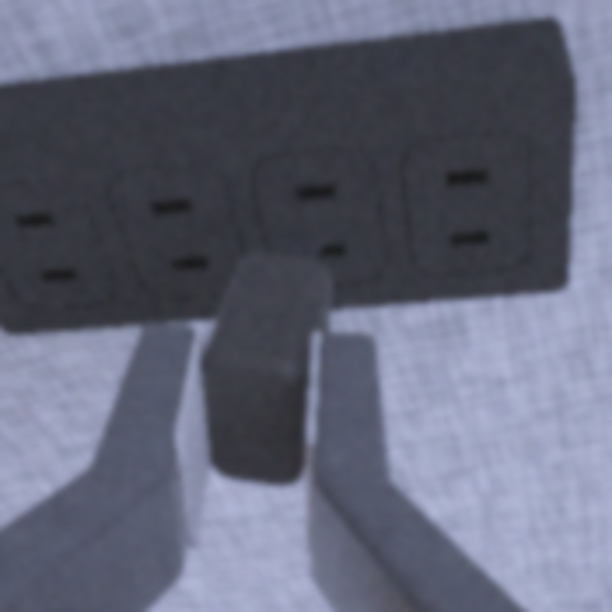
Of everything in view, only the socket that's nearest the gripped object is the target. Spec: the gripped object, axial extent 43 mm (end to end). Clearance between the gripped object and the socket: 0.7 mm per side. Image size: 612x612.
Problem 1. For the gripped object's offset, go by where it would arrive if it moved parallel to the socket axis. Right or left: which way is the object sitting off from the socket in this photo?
left

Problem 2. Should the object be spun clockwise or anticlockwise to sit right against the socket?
anticlockwise

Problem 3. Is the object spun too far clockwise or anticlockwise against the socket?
clockwise

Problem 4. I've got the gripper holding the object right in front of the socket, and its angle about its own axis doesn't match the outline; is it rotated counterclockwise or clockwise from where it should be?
It's rotated 11° clockwise from where it should be.

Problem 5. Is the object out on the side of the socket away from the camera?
Yes

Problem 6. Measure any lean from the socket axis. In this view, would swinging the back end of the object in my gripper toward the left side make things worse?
Yes

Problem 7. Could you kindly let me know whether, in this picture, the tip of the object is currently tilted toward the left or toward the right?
The tip is tilted toward the right.
